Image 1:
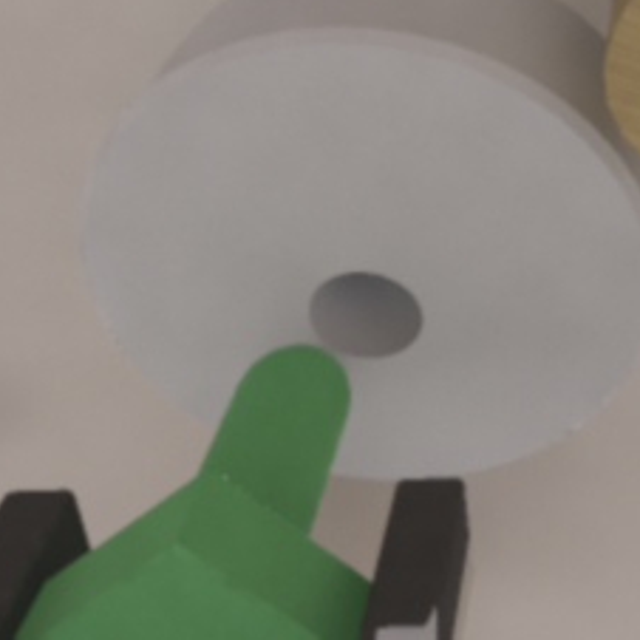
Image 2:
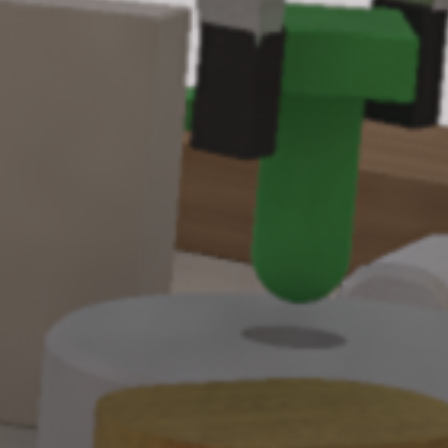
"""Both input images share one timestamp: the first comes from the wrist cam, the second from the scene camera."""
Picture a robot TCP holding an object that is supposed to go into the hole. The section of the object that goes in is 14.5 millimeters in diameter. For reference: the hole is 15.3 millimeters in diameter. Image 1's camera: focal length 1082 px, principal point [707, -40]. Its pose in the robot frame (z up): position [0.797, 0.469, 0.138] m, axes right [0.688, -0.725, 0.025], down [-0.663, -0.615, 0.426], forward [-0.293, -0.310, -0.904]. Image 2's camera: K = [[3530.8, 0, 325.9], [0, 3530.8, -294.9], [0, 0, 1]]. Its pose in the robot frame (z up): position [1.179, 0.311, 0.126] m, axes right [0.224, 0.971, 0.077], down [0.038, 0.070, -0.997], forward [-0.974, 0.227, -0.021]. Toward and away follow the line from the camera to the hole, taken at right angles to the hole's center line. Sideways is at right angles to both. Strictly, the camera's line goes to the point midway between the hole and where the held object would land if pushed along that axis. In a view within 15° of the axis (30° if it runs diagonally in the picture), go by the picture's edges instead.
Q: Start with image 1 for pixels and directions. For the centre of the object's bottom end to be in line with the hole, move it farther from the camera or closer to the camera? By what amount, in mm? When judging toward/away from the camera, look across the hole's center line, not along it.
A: closer, 7.5 mm
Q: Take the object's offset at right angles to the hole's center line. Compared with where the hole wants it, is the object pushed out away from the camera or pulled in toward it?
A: Pushed out
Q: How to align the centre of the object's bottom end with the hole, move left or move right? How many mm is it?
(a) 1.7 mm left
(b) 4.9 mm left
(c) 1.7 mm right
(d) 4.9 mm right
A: d
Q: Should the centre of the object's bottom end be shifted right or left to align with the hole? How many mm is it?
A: right, 4.9 mm
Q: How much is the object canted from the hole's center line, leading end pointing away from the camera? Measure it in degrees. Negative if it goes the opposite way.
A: 2
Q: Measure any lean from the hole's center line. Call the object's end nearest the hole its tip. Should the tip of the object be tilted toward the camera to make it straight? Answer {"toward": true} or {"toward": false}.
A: {"toward": true}
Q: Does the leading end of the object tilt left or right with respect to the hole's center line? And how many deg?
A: left, 1 degree
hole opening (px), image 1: [365, 316]
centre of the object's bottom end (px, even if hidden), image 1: [308, 363]
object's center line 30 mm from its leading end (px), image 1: [229, 565]
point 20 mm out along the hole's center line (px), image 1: [321, 437]
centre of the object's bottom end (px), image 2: [296, 301]
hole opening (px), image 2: [293, 337]
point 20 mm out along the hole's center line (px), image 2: [304, 198]
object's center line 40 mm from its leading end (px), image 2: [320, 30]
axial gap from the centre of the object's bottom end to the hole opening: 3.4 mm
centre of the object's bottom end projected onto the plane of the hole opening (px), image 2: [294, 325]
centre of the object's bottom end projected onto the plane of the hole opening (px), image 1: [315, 344]
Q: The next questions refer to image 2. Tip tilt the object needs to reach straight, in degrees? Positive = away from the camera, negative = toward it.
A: -2°
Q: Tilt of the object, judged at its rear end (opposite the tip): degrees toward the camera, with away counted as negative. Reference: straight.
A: 2°
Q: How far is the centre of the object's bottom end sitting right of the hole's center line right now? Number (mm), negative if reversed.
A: 0.0
